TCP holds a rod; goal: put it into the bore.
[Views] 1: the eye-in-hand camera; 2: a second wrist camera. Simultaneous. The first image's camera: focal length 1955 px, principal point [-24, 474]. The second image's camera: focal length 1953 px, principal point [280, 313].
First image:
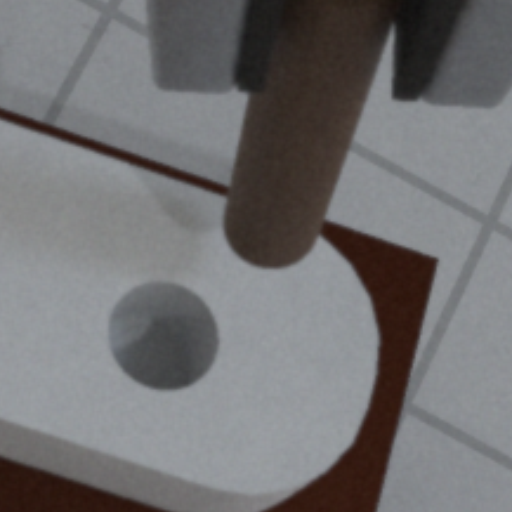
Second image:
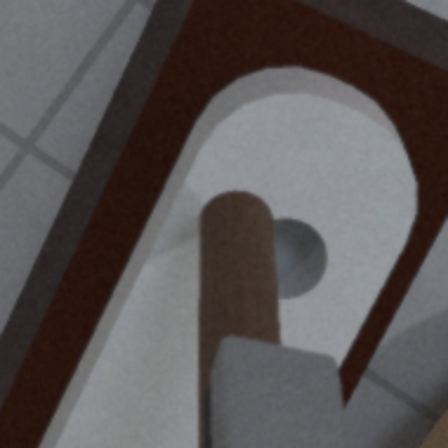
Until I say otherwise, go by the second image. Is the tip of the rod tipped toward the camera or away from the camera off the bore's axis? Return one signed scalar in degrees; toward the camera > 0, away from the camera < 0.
+11
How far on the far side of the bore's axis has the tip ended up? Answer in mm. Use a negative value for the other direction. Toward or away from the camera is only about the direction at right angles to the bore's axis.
-8.7
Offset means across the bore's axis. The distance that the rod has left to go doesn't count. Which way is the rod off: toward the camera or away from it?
Toward the camera, 8.7 mm.
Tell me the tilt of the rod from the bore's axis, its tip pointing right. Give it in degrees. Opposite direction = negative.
+4
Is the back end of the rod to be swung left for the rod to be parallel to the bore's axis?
No
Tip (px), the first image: [271, 223]
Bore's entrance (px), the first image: [163, 335]
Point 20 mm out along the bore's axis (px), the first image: [229, 259]
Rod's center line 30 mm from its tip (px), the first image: [315, 66]
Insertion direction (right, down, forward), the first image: [-0.16, 0.22, 0.96]
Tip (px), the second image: [236, 222]
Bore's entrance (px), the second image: [284, 259]
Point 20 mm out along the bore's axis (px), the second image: [298, 327]
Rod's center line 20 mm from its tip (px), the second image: [239, 328]
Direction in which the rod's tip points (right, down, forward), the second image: [-0.03, -0.55, 0.83]
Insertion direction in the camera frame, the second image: [-0.07, -0.38, 0.92]
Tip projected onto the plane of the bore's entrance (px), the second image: [231, 193]
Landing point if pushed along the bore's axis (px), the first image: [238, 261]
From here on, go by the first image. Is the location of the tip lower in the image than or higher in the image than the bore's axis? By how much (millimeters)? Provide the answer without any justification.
Higher, 7.0 mm
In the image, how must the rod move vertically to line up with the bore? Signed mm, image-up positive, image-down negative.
-7.0 mm
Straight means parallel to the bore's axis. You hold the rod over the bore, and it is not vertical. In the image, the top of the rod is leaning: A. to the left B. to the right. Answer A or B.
A
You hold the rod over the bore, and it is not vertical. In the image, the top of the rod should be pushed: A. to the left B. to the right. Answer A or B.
B
